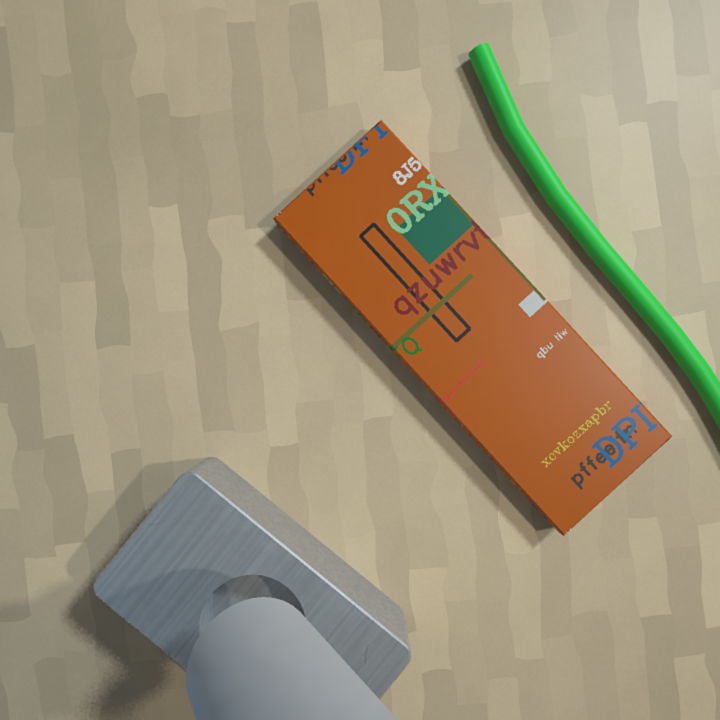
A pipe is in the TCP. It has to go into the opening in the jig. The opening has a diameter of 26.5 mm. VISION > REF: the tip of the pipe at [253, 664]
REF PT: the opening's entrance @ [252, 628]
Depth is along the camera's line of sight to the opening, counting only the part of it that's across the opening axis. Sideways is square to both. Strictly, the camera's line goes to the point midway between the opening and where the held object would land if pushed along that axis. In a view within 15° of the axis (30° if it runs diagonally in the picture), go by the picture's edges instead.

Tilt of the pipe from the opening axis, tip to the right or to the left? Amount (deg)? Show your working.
Tip at [253, 664]
10 mm back along its center line: [267, 688]
If it were straight, that would be at [243, 692]
The difference has a component of 22.1 px to the right
At about 5.43 px/mm, that's 22.1 / 5.43 = 4.1 mm
Its tail end leans asin(4.1 / 10) = 24° that way, so its tip points to the left
So: Left, 24°

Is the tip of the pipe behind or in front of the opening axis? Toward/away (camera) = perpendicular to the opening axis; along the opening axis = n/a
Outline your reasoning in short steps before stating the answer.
Tip at [253, 664], opening at [252, 628]
Gap along the axis ≈ 26.0 mm
Pushed straight in, it lands at [272, 608]
Its miss has a component of 25.9 px toward the viewer
Scale that way ≈ 4.1 px/mm
Offset = 25.9 / 4.1 = 6.3 mm
So: In front

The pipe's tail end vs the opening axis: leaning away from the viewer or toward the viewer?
Toward

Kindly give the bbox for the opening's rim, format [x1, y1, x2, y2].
[198, 574, 306, 683]

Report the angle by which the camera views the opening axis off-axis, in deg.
26°

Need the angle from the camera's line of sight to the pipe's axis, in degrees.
31°

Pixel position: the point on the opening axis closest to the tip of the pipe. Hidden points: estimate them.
[228, 688]
